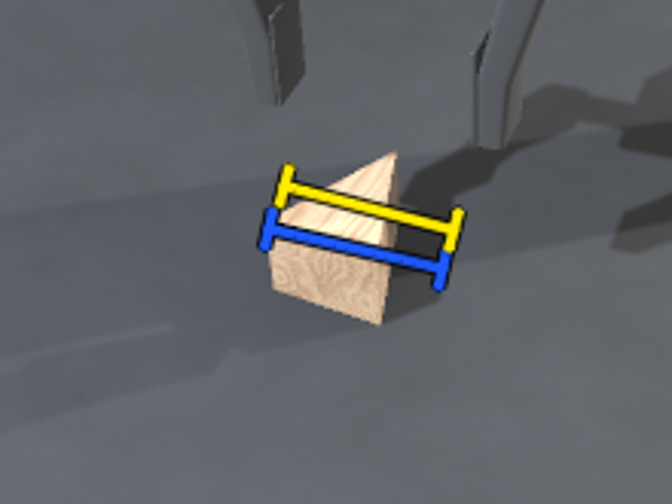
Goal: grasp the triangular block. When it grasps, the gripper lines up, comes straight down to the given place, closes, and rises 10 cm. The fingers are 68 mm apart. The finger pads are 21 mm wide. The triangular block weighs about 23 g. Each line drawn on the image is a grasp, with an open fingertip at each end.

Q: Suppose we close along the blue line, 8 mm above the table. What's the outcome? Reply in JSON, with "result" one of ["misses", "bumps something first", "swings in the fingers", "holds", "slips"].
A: {"result": "holds"}
